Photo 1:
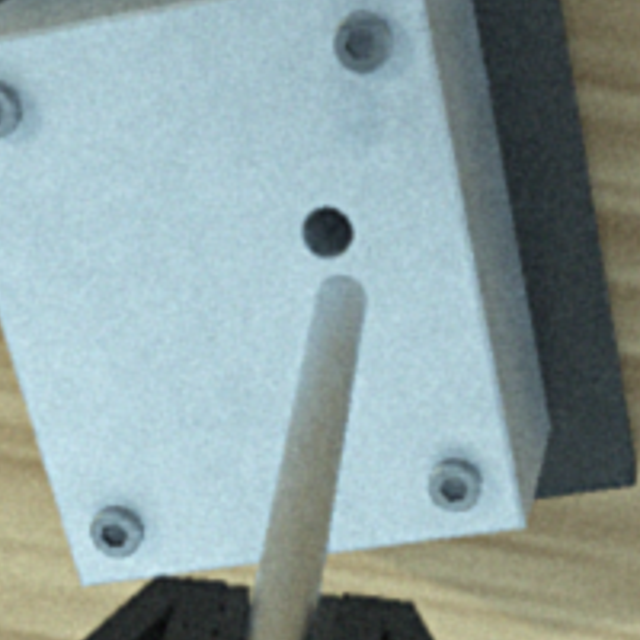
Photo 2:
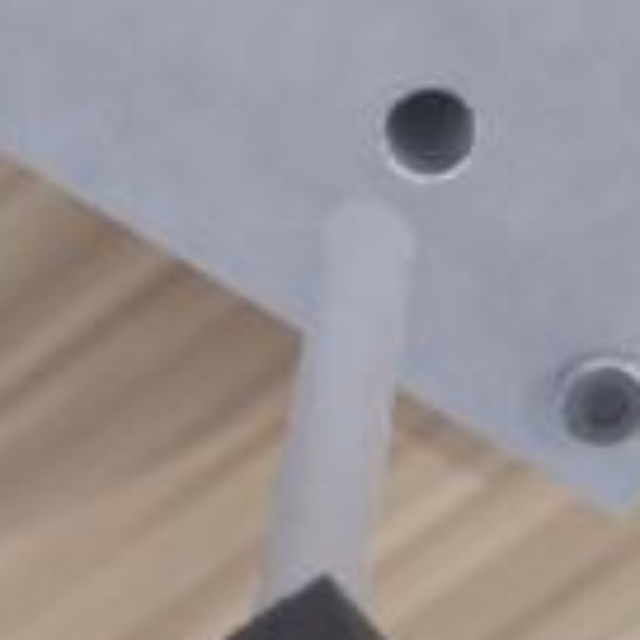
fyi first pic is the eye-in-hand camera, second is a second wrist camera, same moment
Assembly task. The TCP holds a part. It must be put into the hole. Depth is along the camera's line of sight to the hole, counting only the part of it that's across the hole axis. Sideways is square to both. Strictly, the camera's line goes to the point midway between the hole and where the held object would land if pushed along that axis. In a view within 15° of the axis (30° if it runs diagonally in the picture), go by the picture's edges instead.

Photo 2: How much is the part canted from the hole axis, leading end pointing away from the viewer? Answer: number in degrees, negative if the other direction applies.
1

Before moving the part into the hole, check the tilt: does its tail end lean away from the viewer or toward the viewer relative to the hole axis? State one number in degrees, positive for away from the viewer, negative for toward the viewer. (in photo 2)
-1

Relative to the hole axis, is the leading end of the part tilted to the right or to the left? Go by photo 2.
Right

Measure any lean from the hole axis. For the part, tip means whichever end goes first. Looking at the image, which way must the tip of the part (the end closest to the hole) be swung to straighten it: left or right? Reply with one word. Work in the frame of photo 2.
left

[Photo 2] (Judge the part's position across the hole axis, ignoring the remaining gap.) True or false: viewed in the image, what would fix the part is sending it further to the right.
True

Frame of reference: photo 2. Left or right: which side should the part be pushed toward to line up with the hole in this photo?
right
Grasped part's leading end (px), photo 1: [341, 298]
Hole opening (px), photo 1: [327, 233]
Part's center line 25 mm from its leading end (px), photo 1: [316, 435]
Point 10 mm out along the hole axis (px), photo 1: [306, 266]
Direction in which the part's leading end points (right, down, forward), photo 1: [0.02, -0.58, 0.81]
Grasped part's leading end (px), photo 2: [367, 244]
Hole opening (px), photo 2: [430, 134]
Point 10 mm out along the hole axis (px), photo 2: [447, 220]
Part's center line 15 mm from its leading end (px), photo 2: [343, 391]
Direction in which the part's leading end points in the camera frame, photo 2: [0.02, -0.58, 0.81]
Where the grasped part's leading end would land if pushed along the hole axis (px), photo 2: [351, 147]
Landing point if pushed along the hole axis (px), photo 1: [363, 260]
